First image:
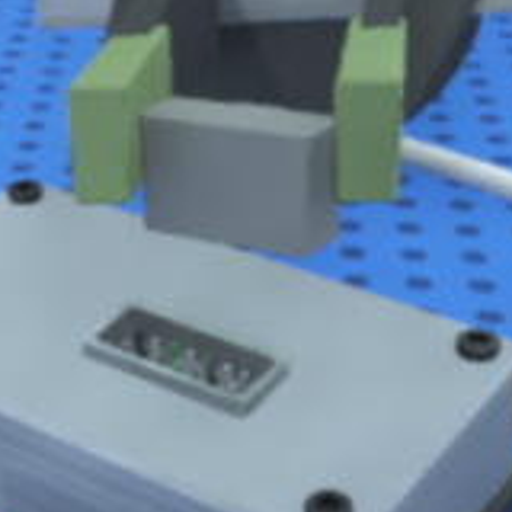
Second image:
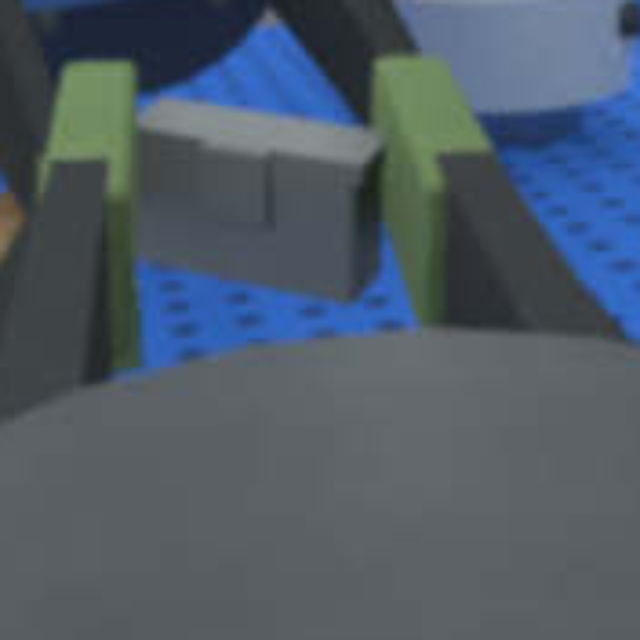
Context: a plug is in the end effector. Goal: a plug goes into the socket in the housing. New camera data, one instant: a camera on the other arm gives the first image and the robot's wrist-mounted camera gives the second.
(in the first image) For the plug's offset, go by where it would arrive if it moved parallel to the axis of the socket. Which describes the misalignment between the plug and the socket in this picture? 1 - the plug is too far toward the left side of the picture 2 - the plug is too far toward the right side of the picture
2

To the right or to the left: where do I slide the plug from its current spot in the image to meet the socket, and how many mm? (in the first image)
To the left, 7.7 mm

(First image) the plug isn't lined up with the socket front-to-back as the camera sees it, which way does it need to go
back, away from the camera

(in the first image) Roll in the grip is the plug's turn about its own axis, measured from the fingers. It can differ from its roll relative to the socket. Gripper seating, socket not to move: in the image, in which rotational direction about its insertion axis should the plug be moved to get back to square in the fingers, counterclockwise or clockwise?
Counterclockwise

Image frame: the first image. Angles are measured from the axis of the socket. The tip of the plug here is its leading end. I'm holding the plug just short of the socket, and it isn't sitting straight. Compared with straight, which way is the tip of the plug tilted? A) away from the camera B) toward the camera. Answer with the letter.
B

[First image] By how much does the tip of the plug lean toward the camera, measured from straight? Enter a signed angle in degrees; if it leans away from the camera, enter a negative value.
13°

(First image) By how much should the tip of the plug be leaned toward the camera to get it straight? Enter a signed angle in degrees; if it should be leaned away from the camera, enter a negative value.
-13°
